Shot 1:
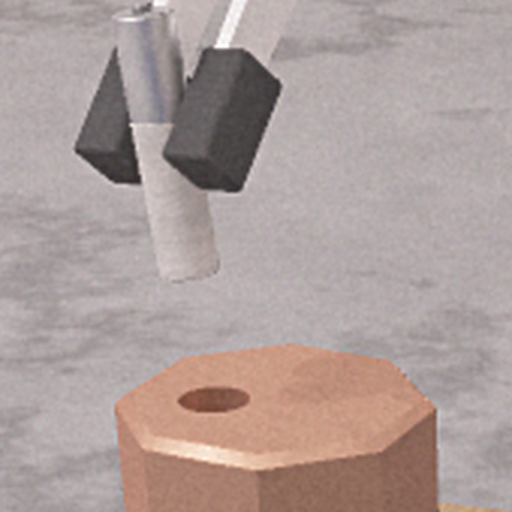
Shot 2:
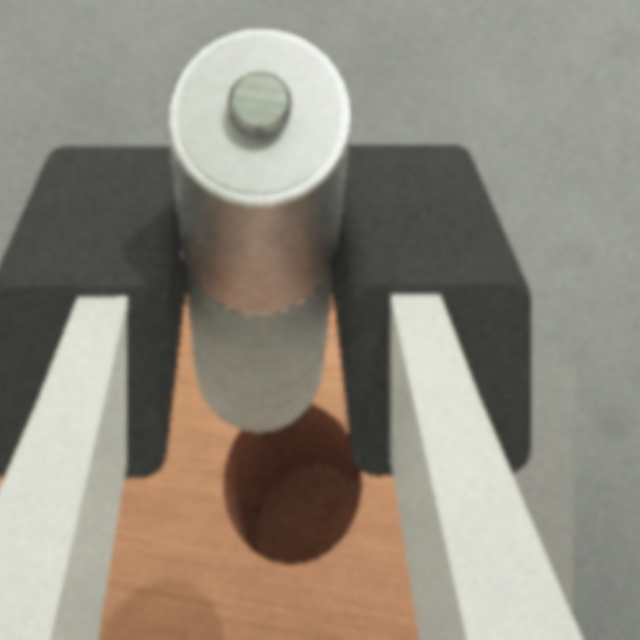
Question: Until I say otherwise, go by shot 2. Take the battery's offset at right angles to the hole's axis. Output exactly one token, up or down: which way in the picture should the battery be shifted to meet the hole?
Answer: down
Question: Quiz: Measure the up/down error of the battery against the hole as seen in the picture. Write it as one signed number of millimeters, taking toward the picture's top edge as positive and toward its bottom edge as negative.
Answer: +3.4 mm
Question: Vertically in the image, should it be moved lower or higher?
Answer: Lower
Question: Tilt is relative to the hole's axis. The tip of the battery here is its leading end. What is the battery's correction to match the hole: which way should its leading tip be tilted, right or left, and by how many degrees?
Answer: Right, 7.0 degrees
